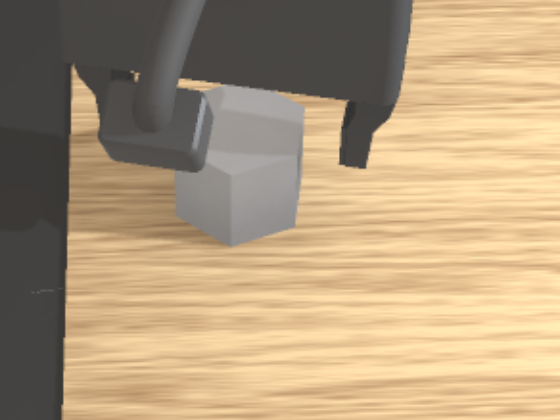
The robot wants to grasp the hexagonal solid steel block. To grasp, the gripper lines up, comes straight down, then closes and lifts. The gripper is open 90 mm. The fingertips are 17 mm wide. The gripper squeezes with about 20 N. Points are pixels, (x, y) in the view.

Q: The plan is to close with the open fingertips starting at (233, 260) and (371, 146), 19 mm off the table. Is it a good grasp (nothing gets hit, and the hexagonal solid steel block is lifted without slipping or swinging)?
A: No.
